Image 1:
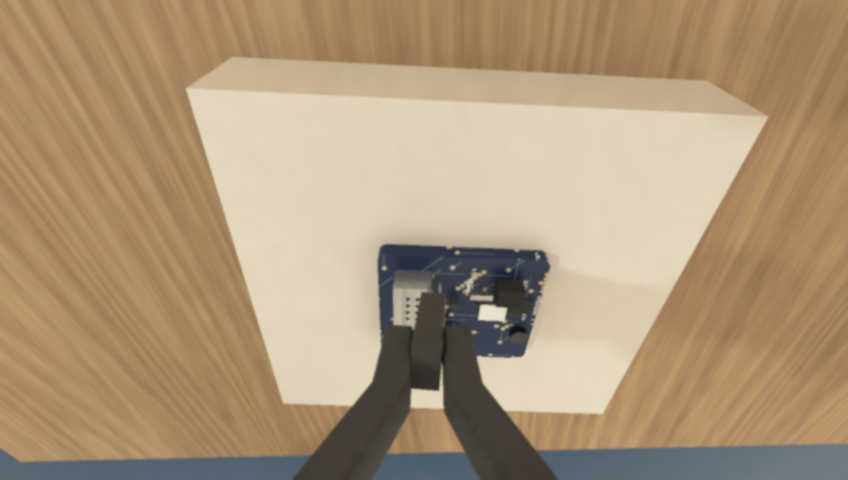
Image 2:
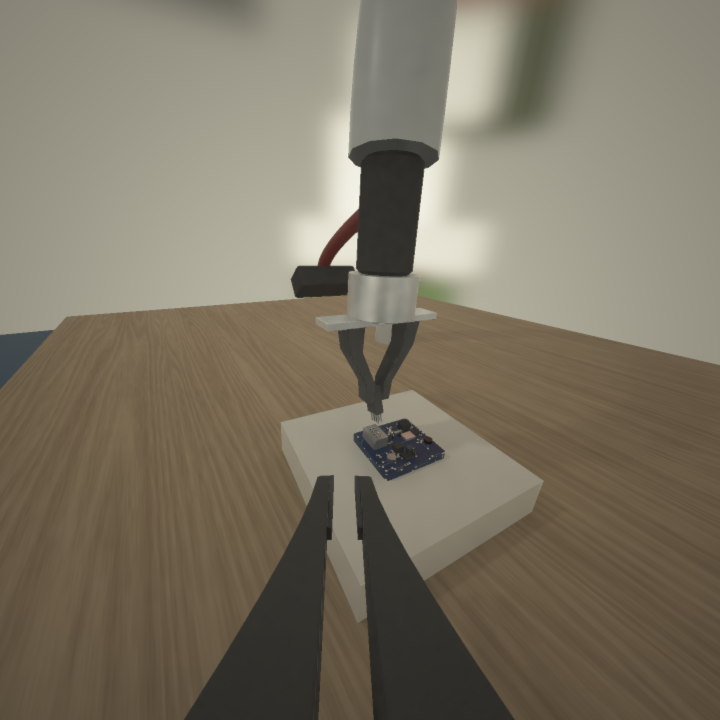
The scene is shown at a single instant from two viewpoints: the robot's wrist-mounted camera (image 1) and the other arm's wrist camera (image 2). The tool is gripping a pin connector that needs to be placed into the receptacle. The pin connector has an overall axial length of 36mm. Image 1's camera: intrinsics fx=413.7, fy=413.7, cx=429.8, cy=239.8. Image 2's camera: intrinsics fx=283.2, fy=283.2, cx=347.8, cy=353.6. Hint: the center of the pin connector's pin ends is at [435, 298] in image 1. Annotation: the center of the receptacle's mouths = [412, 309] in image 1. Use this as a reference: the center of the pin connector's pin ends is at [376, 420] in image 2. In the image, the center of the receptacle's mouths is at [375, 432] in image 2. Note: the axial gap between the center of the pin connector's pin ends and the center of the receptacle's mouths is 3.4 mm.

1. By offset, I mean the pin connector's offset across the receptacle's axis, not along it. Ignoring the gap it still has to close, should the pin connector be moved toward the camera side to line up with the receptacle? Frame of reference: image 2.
Yes
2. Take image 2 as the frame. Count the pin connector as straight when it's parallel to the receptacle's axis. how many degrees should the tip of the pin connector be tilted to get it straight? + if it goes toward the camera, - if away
-9°
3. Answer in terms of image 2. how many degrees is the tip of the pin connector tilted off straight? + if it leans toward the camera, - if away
+9°
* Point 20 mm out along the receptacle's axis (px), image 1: [409, 354]
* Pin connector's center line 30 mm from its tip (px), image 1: [427, 353]
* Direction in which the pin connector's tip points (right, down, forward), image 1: [0.08, -0.39, 0.92]
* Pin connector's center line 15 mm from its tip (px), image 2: [374, 405]
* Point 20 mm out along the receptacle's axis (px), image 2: [377, 413]
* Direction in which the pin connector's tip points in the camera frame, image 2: [0.15, 0.97, 0.20]
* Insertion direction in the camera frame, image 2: [-0.04, 0.93, 0.37]
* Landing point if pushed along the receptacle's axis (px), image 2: [376, 423]
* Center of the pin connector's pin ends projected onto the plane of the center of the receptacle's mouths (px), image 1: [435, 291]
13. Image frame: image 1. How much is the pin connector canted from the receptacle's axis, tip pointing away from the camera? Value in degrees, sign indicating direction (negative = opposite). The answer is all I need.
14
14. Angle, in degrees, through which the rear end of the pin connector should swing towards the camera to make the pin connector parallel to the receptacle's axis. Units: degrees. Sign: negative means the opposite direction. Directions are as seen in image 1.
-14
